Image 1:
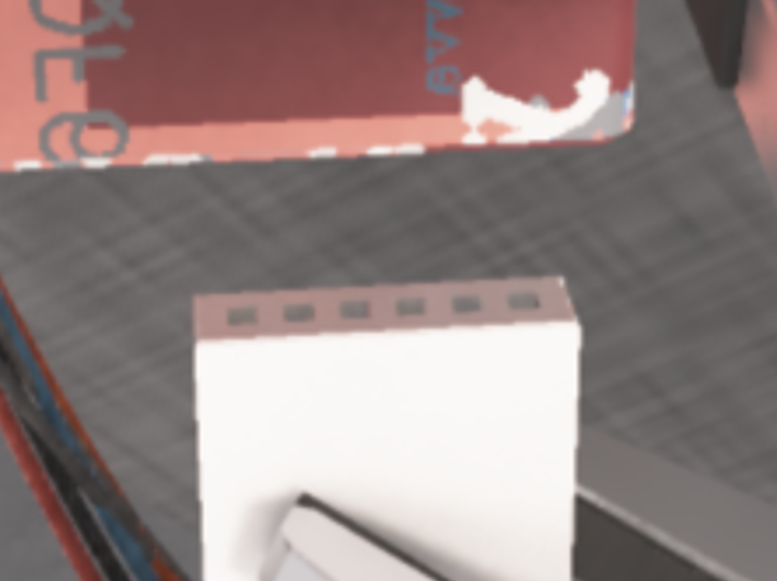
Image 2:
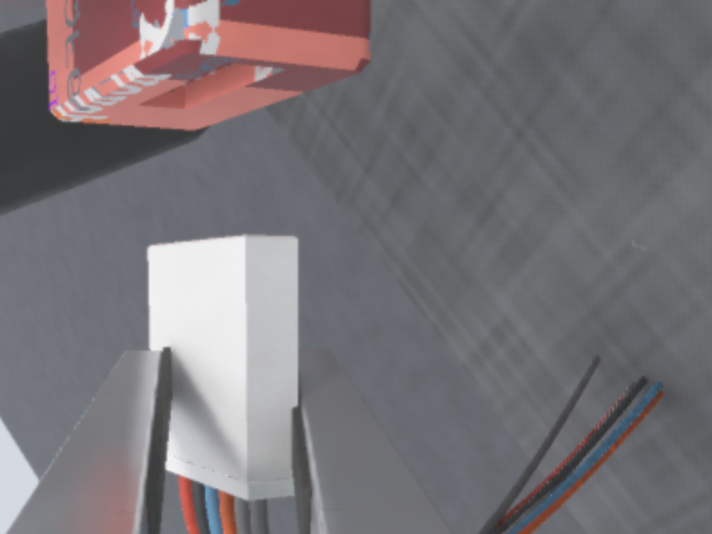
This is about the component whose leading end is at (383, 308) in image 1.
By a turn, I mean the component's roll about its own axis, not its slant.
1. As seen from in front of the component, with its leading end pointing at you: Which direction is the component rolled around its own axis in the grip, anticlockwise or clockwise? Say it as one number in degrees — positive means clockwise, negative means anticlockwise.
-26
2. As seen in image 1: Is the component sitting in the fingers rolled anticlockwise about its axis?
yes
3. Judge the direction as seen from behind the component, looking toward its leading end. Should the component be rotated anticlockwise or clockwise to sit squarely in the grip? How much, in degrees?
anticlockwise, 26 degrees
